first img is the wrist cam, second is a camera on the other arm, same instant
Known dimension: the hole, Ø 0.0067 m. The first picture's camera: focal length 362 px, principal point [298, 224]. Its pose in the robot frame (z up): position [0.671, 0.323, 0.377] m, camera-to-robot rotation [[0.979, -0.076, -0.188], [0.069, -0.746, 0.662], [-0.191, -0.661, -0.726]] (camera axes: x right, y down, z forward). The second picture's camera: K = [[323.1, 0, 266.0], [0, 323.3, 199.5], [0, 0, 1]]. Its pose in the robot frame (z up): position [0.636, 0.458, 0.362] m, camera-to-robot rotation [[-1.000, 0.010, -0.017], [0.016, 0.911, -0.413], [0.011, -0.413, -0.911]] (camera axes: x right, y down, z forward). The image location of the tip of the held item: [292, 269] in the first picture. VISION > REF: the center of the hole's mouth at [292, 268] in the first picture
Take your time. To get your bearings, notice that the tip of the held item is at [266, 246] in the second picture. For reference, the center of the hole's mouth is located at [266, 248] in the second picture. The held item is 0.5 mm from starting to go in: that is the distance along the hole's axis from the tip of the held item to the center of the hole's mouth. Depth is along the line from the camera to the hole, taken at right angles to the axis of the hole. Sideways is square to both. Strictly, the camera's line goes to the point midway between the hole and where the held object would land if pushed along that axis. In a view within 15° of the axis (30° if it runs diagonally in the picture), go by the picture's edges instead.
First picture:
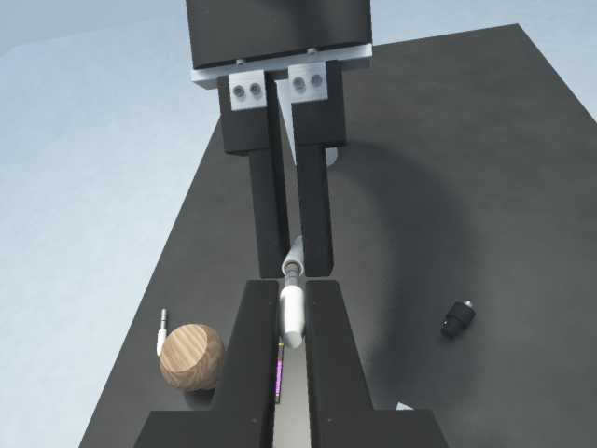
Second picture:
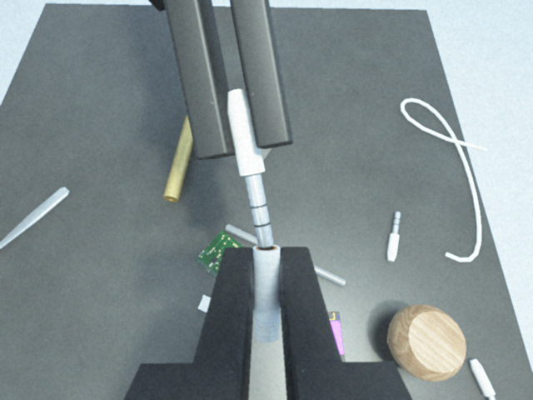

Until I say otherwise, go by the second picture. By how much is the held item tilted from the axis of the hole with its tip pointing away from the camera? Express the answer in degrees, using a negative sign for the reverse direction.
0
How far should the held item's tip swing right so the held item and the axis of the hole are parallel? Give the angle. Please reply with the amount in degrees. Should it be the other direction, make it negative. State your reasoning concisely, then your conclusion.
Tip at [266, 246]
50 mm back along its center line: [242, 121]
If it were straight, that would be at [265, 118]
The difference has a component of 23.4 px left
At about 2.64 px/mm, that's 23.4 / 2.64 = 8.9 mm
Its tail end leans asin(8.9 / 50) = 10° that way, so its tip points right
Answer: -10
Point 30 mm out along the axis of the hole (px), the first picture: [279, 296]
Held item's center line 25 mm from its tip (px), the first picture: [292, 291]
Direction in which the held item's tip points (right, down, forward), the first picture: [-0.01, -0.25, 0.97]
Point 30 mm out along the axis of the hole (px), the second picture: [265, 173]
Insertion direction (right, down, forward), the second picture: [0.01, 0.99, 0.15]
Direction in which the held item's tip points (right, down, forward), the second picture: [0.18, 0.97, 0.15]
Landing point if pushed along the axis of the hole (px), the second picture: [266, 247]
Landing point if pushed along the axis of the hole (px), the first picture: [292, 268]
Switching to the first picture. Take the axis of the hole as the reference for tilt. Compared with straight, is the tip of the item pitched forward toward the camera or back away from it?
The tip is pitched back away from the camera.
